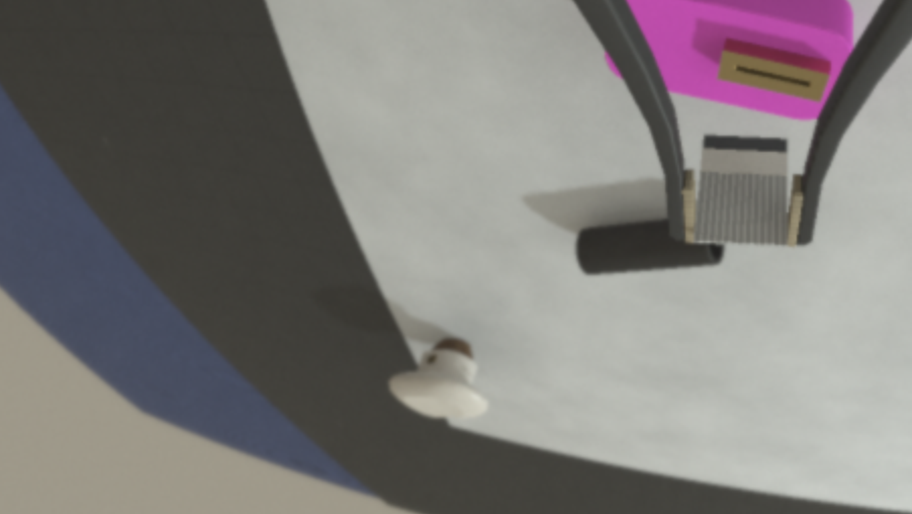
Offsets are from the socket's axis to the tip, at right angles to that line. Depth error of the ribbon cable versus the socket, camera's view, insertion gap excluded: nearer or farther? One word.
nearer

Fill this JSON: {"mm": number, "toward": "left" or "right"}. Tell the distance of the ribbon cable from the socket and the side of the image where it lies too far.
{"mm": 3.8, "toward": "left"}

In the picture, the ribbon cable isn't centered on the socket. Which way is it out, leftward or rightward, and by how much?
Leftward, 3.8 mm

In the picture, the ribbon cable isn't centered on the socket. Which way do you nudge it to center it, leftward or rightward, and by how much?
Rightward, 3.8 mm

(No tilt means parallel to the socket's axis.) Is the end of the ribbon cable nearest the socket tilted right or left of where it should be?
left

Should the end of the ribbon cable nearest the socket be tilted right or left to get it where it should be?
right

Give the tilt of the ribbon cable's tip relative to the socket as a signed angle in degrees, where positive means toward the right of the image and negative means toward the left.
-5.0°

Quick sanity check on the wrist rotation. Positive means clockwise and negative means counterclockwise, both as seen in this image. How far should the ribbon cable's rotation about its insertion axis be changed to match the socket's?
8.7°
